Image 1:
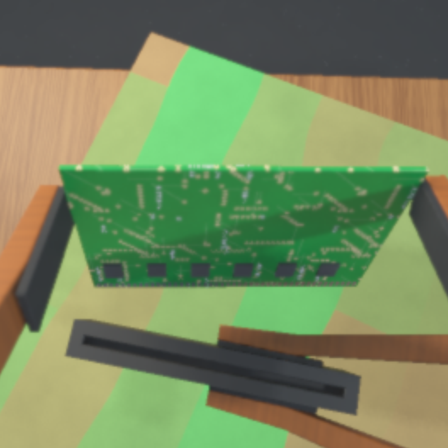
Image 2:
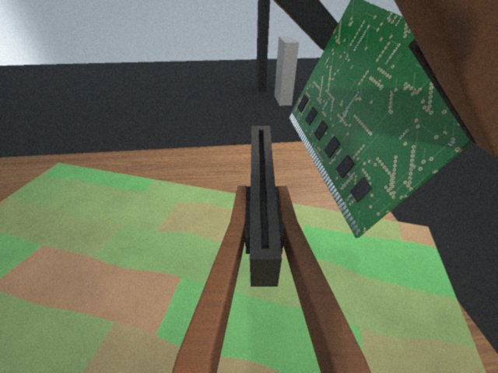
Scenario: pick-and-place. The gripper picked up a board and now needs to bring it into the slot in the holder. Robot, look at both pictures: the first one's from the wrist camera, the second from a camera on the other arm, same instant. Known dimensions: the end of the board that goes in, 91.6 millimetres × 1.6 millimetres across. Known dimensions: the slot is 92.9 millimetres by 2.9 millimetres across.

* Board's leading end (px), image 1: (226, 285)
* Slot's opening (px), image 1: (212, 366)
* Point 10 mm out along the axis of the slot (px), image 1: (212, 368)
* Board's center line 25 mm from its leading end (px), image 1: (232, 250)
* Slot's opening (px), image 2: (262, 174)
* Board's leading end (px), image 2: (315, 163)
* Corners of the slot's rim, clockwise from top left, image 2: (258, 130), (263, 130), (268, 246), (261, 246)
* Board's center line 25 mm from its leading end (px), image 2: (343, 123)
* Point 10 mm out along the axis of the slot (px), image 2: (262, 160)
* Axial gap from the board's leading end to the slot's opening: 7.2 mm
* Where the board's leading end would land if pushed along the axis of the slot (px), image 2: (313, 173)
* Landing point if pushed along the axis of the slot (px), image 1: (226, 286)

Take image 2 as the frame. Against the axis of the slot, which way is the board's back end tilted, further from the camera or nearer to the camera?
Further

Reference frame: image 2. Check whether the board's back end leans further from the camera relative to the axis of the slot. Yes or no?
Yes

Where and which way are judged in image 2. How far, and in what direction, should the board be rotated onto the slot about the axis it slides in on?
12 degrees clockwise

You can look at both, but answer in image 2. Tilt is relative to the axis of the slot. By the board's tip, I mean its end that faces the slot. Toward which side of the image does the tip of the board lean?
Left

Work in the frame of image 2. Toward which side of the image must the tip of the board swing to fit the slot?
Right

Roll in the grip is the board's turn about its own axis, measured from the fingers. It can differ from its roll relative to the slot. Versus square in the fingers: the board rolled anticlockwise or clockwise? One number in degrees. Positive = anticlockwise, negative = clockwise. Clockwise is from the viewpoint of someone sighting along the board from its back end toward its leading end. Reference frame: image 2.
1

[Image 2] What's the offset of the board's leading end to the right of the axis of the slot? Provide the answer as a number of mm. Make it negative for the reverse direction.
27.4

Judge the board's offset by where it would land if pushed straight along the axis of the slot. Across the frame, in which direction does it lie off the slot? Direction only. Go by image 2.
right

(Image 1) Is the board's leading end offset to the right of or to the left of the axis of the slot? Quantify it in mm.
5.2 mm right

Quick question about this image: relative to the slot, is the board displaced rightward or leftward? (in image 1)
It's displaced rightward.
